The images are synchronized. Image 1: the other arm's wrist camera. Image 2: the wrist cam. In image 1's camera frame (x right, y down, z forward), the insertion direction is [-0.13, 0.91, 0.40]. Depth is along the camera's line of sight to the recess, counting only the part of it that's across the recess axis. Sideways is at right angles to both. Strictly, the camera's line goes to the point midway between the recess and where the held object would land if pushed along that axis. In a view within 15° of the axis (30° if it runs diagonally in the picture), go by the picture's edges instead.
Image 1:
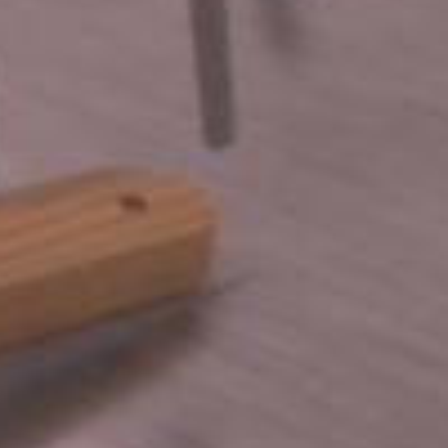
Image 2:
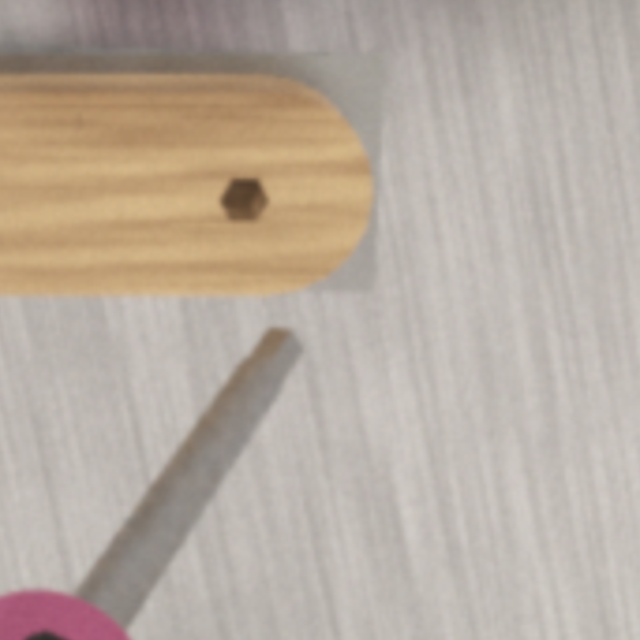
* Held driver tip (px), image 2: (280, 347)
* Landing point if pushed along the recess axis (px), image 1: (202, 234)
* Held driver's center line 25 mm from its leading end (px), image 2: (222, 432)
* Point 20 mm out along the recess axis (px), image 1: (159, 54)

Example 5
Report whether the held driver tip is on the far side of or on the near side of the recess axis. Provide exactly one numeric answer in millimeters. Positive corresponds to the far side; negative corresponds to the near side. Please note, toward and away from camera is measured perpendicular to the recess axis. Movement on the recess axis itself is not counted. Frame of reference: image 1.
-5.3

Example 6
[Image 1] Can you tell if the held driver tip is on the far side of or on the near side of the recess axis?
Near side
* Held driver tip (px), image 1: (219, 142)

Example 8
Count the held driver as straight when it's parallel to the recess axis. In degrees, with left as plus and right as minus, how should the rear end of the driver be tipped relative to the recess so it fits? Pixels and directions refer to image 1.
-12.8°

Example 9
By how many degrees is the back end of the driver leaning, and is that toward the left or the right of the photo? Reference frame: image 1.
12.8°, toward the left.
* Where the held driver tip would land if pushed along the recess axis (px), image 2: (262, 307)

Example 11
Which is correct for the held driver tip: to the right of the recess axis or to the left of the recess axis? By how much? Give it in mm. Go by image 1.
Right, 8.8 mm

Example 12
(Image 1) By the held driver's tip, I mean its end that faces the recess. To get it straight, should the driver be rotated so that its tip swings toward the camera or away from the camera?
Toward the camera
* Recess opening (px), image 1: (135, 203)
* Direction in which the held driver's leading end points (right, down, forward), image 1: [0.12, 0.82, 0.57]
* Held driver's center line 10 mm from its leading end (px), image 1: (213, 70)
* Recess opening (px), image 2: (244, 200)

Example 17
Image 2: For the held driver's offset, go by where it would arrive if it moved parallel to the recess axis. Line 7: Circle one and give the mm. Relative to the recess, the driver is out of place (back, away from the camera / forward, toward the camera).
Back, away from the camera, 10.0 mm

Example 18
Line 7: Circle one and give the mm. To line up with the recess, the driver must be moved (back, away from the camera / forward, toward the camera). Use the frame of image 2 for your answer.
Forward, toward the camera, 10.0 mm
